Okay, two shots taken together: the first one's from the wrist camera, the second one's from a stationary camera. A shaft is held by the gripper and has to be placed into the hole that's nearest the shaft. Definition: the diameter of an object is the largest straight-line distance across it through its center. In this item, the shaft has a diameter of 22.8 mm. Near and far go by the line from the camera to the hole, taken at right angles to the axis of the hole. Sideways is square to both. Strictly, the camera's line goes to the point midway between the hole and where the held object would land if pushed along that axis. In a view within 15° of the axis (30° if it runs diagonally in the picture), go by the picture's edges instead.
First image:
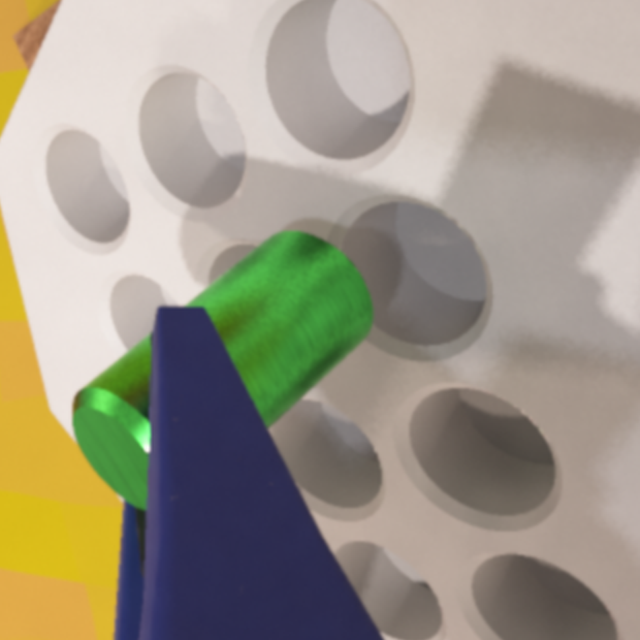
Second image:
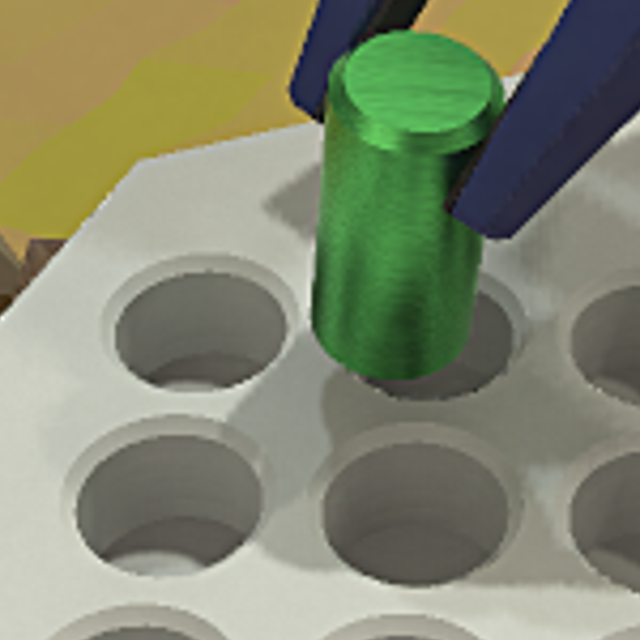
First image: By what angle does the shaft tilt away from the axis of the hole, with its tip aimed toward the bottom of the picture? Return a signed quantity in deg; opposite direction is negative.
-3

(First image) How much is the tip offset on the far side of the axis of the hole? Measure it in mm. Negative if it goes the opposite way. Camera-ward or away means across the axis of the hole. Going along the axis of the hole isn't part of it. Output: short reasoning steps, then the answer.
The first image: tip at (319, 286), hole at (402, 281)
The second image: tip at (390, 326), hole at (427, 328)
Let g be the gap along the axis, d the offset away from the first image's camera, and s the offset downward in the first image
s ≈ -7.5 mm
In the first image it looks 10.1 mm out along the axis: 0.65 g + 0.76 d + 0.03 s = 10.1
In the second image it looks 0.3 mm out along the axis: 0.72 g - 0.66 d + 0.21 s = 0.3
Solving: g = 8.4 mm, d = 6.4 mm
Answer: 6.4

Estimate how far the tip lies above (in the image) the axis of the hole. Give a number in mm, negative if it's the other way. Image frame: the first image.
7.5

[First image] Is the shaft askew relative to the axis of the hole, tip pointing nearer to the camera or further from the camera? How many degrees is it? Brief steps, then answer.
Tip at (319, 286)
30 mm back along its center line: (198, 390)
If it were straight, that would be at (200, 373)
The difference has a component of 13.8 px further from the camera
At about 4.1 px/mm, that's 13.8 / 4.1 = 3.4 mm
Its rear end leans asin(3.4 / 30) = 7° that way, so its tip points nearer to the camera
Answer: 7° nearer
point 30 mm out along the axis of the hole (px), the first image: (290, 369)
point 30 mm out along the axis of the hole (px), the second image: (425, 171)
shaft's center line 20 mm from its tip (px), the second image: (401, 229)
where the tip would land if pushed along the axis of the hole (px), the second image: (391, 369)
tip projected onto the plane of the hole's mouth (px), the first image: (349, 264)

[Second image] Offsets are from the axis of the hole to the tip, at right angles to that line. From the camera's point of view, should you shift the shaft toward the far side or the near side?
The far side

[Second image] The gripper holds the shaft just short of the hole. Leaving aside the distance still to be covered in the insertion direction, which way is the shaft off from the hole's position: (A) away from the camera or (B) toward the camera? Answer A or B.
B
